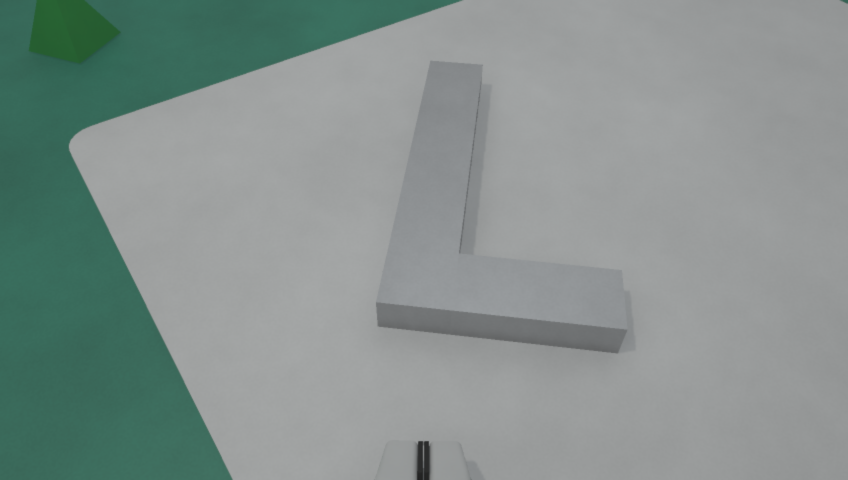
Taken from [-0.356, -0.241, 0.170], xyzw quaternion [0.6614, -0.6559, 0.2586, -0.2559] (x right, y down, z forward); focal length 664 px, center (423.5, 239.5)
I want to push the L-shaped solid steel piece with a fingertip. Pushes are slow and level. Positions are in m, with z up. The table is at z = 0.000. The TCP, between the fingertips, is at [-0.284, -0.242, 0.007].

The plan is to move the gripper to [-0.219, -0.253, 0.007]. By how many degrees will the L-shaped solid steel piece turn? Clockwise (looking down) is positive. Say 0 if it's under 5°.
0
